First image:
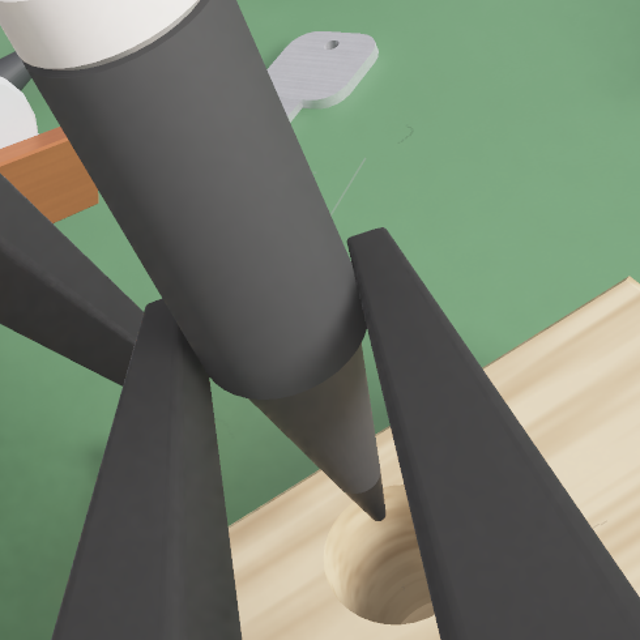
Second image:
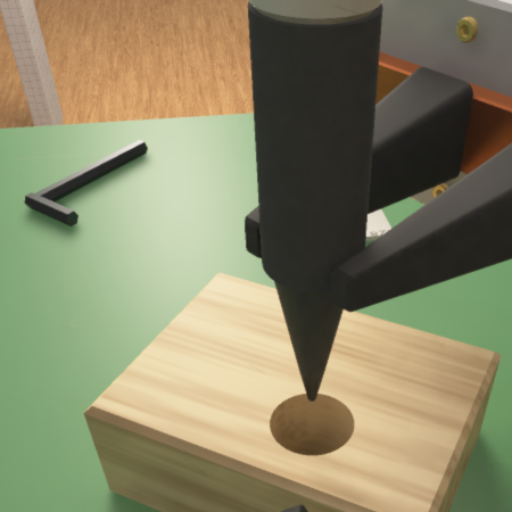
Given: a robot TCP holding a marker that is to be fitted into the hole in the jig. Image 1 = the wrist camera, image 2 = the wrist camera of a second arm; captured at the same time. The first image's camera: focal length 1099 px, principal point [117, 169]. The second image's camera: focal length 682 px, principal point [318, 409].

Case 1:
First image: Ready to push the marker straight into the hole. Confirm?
Yes. It's lined up and straight, so guide it straight in.
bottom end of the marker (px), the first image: [378, 514]
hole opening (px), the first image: [397, 551]
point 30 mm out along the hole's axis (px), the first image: [324, 408]
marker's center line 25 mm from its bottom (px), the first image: [314, 389]
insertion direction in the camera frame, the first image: [0.41, 0.73, 0.55]
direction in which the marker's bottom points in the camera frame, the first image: [0.42, 0.73, 0.55]
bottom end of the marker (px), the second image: [311, 398]
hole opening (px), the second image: [312, 423]
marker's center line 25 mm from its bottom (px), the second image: [312, 307]
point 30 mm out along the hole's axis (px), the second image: [313, 320]
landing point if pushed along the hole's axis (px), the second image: [311, 423]
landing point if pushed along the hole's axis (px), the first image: [397, 550]
